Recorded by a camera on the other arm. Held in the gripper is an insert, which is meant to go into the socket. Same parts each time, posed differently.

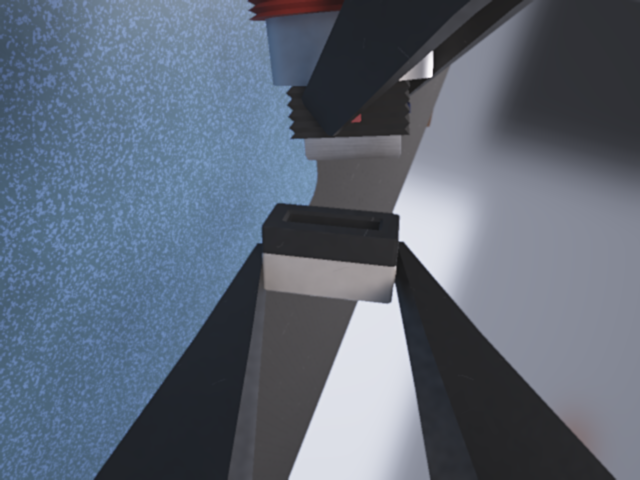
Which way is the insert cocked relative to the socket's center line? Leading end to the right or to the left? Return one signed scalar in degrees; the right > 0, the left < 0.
6
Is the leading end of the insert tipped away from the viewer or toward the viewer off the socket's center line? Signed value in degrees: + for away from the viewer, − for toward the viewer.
-4
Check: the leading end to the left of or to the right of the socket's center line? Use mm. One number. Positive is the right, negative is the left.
5.5
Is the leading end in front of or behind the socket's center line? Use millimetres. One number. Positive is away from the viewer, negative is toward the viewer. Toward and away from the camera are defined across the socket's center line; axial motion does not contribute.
6.1
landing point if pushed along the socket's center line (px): [350, 213]
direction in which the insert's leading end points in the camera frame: [0.06, 0.93, 0.37]

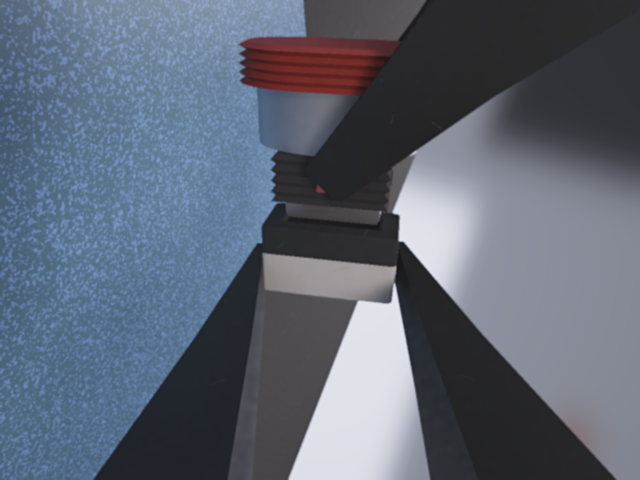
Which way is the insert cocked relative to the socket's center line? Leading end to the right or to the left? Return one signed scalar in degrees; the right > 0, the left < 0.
0
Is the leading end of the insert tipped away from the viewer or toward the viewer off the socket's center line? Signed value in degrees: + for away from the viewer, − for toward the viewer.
0
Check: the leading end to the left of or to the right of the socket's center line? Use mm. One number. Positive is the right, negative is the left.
0.0
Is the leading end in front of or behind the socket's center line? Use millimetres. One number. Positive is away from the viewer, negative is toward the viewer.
0.0
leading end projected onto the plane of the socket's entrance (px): [333, 219]
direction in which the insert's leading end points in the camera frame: [-0.03, 0.90, 0.44]

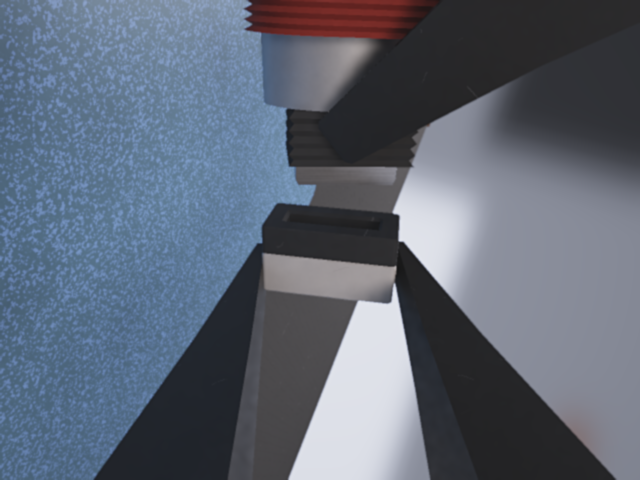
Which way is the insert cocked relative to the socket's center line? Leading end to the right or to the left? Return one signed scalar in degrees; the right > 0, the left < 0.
0
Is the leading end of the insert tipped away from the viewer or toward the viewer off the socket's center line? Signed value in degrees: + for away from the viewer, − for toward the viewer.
0
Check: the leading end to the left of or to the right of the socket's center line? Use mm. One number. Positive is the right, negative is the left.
2.7
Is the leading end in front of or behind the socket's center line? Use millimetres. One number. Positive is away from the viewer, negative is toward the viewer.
-4.1
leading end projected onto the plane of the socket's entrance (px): [341, 225]
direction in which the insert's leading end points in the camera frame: [-0.04, 0.90, 0.44]

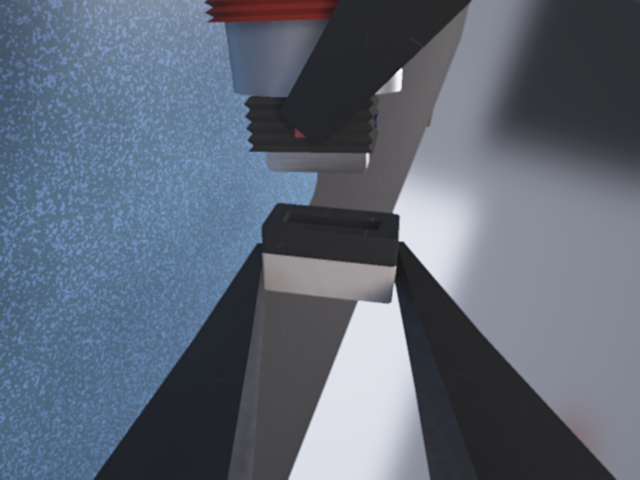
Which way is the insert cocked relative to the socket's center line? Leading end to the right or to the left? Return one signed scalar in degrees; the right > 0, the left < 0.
4
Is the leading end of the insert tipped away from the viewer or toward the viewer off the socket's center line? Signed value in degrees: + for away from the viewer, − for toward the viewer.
-1
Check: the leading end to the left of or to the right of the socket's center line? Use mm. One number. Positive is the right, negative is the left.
-5.4
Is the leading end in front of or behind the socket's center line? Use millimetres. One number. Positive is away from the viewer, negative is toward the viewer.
-3.1
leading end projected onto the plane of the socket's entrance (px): [316, 222]
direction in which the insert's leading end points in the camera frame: [0.03, 0.90, 0.42]

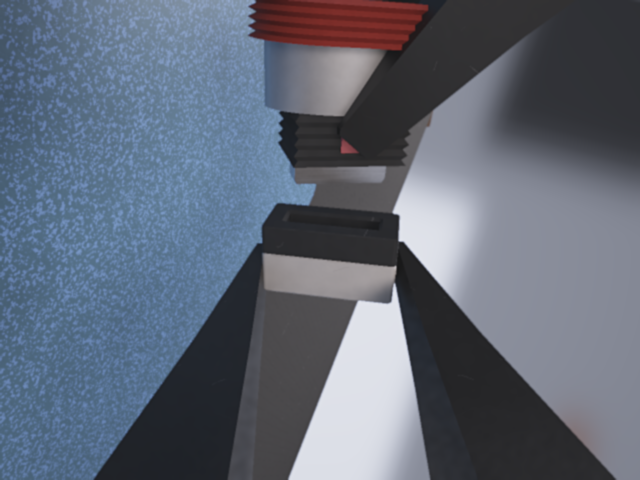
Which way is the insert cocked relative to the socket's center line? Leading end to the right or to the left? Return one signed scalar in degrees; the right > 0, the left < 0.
-2
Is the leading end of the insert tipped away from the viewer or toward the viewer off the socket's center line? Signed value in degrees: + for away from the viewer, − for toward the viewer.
0
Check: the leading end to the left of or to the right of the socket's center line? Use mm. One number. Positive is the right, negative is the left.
0.5
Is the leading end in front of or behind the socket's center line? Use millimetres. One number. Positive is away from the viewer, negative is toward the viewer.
4.8
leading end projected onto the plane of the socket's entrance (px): [335, 213]
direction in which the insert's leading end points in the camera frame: [-0.07, 0.89, 0.45]

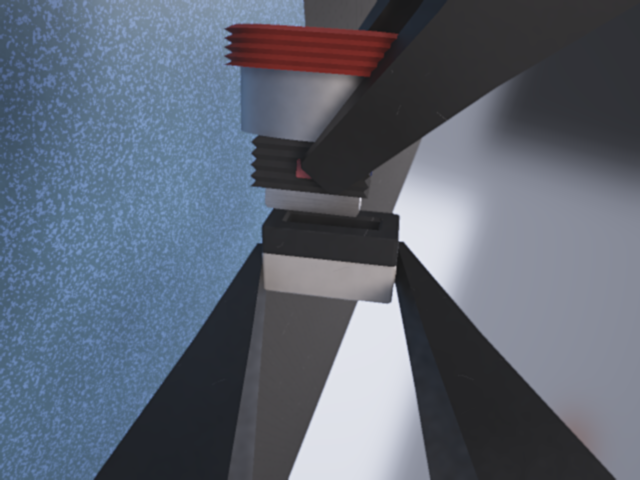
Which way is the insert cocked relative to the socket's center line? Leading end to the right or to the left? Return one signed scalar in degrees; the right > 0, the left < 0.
-2
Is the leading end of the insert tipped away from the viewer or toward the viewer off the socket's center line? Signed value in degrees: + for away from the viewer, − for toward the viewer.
-7
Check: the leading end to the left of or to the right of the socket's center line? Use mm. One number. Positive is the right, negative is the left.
-6.8
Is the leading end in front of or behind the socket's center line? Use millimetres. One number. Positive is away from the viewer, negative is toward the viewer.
-0.8
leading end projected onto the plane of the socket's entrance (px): [312, 219]
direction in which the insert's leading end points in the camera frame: [-0.07, 0.94, 0.33]

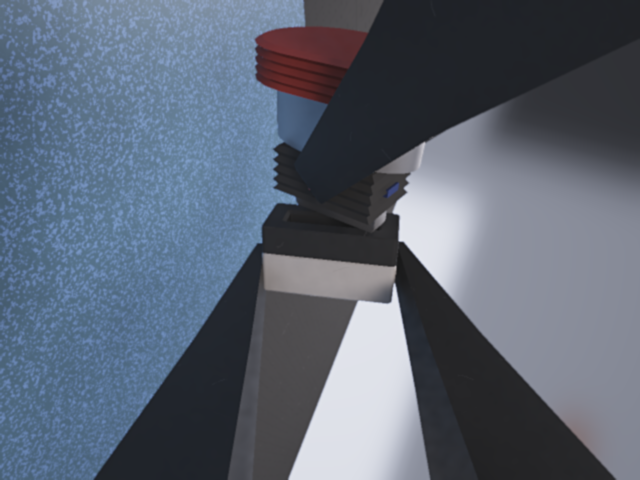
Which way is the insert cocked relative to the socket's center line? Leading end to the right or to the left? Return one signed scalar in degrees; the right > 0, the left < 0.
-2
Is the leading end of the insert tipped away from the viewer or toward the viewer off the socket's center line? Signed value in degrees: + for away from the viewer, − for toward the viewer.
7
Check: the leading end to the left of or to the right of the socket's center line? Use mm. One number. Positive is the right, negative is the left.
1.7
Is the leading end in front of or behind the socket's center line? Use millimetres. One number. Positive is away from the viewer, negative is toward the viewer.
1.2
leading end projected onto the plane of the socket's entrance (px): [338, 218]
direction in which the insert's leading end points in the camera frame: [-0.06, 0.83, 0.55]

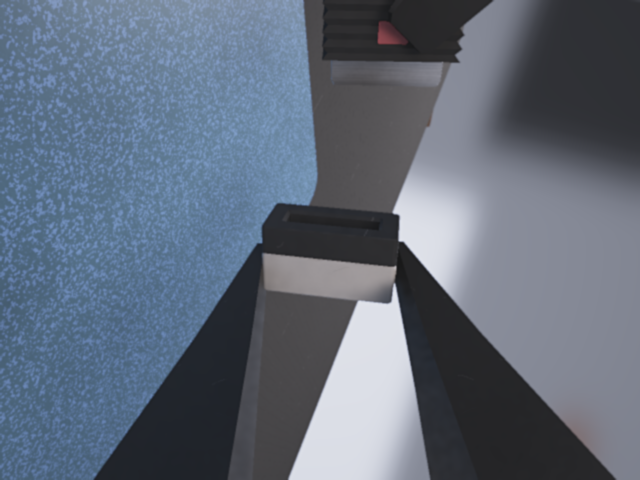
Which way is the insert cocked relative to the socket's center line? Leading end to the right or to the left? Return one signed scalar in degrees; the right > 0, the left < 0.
1
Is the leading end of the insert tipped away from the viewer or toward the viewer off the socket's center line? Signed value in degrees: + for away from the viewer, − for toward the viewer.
7
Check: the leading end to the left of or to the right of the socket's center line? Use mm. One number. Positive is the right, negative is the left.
12.7
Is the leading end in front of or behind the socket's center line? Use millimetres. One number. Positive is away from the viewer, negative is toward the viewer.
-0.7
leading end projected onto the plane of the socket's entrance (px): [372, 222]
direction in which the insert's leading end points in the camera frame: [-0.01, 0.84, 0.54]
